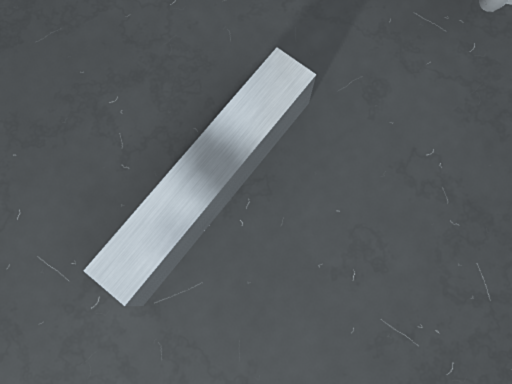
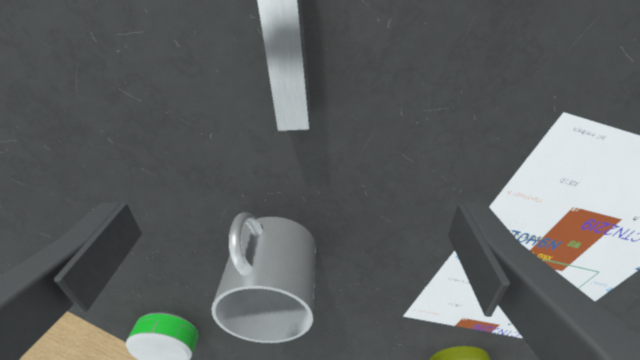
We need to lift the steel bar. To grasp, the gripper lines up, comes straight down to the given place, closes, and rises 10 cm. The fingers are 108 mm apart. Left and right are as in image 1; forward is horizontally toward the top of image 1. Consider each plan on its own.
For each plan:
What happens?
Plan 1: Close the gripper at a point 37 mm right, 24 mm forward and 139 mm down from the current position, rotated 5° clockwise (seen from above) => The fingers miss it, and close on air.
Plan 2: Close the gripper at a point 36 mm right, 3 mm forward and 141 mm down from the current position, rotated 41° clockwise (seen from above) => It slips out as the fingers close.
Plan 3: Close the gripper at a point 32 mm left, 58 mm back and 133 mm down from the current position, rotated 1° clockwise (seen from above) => It's held firmly, and lifts cleanly.
